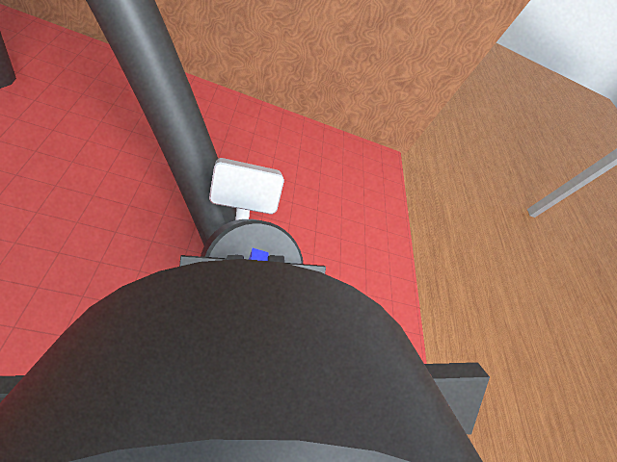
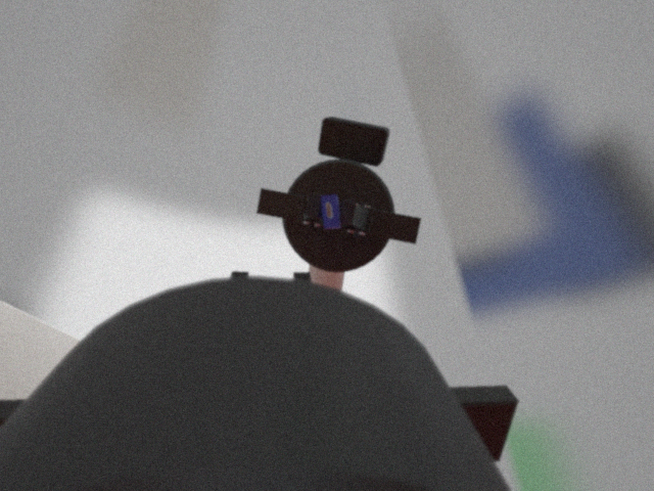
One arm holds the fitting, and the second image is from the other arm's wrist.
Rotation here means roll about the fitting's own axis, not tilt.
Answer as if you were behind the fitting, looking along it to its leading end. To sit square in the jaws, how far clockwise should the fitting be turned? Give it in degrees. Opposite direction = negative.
-17

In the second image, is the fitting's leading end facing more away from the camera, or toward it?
toward
